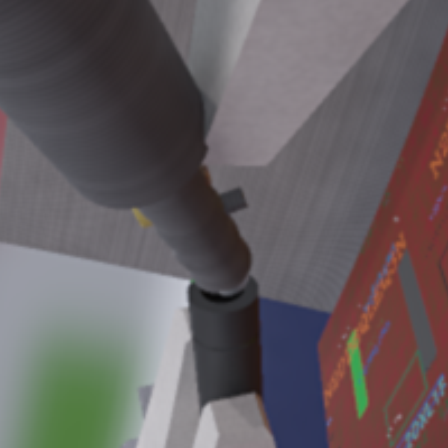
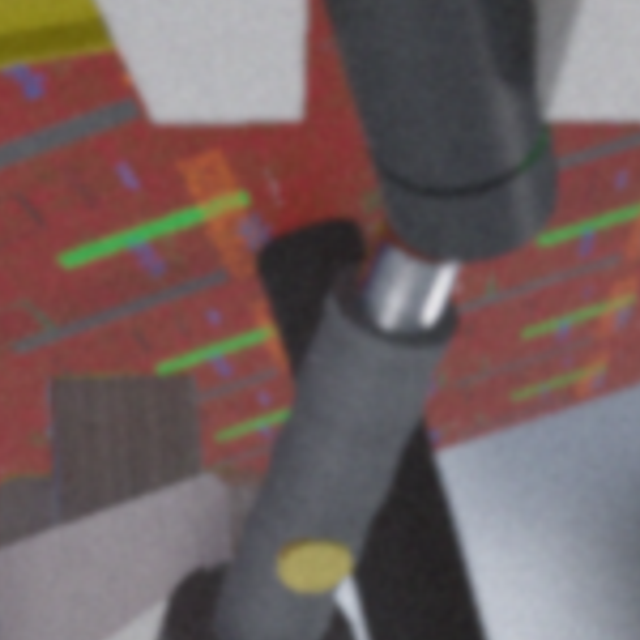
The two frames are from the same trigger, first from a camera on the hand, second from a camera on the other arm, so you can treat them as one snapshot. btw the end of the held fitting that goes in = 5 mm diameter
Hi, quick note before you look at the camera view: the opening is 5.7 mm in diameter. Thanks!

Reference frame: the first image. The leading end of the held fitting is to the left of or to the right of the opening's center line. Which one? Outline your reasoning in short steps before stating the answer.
Leading end at (229, 276), opening at (222, 289)
Gap along the axis ≈ 4.3 mm
Pushed straight in, it lands at (231, 303)
Its miss has a component of 8.2 px to the right
Scale that way ≈ 7.81 px/mm
Offset = 8.2 / 7.81 = 1.0 mm
=> right
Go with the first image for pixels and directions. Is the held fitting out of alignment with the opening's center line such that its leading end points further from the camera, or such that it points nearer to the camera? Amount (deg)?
further, 32 deg
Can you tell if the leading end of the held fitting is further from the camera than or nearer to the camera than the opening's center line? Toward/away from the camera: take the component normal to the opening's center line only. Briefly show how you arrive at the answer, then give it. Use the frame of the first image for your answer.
The first image: leading end at (229, 276), opening at (222, 289)
The second image: leading end at (422, 237), opening at (470, 190)
Let g be the gap along the axis, d the offset away from the first image's camera, and s the offset to the right in the first image
s ≈ 1.0 mm
In the first image it looks 1.6 mm out along the axis: 0.8 g + 0.6 d = 1.6
In the second image it looks -3.2 mm across the axis (right is positive): 0.99 d - 0.13 s = -3.2
Solving: g = 4.3 mm, d = -3.1 mm
=> nearer
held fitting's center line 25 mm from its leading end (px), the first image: (168, 184)
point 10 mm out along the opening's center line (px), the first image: (216, 224)
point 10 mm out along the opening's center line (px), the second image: (491, 292)
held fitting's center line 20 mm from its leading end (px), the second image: (321, 487)
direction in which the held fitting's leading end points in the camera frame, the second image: [0.26, -0.66, -0.70]
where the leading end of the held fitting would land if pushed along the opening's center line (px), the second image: (410, 192)
